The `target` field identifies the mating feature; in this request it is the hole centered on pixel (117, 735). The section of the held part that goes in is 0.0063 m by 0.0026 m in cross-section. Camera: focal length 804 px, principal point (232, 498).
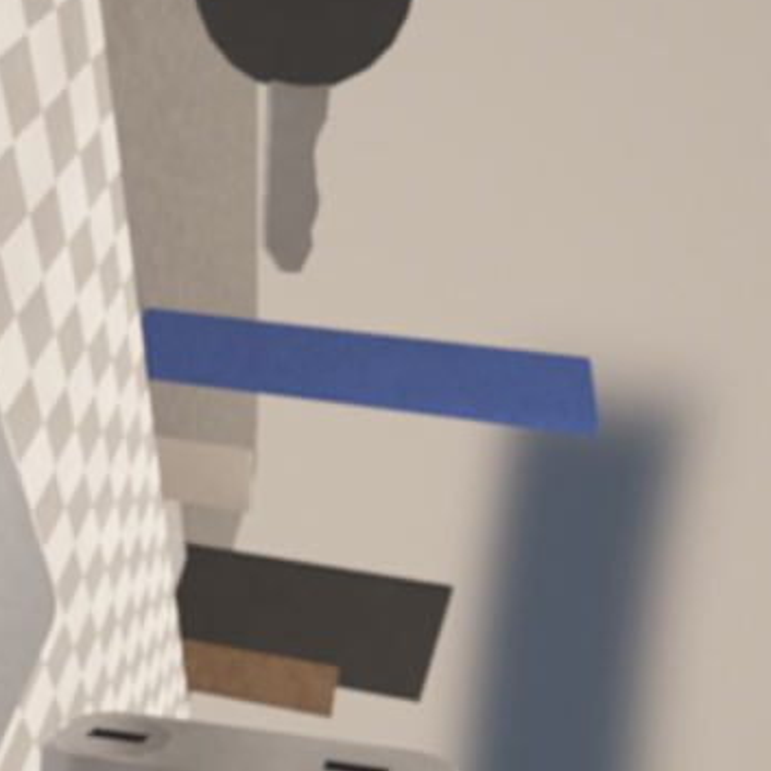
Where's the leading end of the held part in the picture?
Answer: (288, 272)
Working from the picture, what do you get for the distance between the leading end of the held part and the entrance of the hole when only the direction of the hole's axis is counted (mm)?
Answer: 53
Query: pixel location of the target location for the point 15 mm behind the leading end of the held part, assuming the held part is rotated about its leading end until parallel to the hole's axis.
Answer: (297, 138)
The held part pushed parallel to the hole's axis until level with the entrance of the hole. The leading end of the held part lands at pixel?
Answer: (261, 728)
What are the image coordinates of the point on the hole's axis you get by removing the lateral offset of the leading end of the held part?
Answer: (141, 254)
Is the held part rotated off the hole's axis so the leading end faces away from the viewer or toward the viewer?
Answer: away
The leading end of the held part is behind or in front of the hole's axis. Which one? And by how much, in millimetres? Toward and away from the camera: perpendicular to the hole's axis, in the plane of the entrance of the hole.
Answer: 4 mm behind
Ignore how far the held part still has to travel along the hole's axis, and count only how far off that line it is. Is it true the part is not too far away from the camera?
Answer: No
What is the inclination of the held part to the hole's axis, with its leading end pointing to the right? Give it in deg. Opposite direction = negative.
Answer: +2
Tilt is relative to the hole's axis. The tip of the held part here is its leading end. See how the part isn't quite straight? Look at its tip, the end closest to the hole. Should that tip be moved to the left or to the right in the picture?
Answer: Left
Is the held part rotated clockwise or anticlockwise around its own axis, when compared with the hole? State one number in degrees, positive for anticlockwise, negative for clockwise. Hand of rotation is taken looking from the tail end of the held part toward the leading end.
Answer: +25
